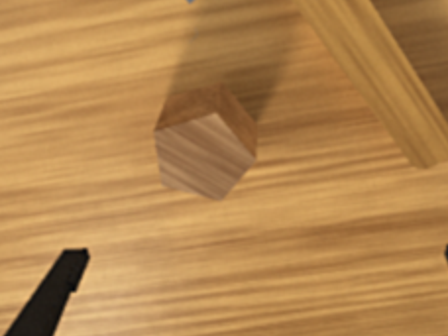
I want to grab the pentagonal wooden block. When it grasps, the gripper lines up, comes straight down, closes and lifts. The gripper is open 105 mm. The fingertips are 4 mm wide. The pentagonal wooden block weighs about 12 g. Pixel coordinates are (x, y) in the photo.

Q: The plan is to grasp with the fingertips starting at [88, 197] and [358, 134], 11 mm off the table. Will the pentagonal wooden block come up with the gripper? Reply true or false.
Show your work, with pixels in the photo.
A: Way in: clear.
The fingers overlap it by 14 mm from their tips.
They meet a corner or a slope.
That's too steep for friction to hold.
Answer: false
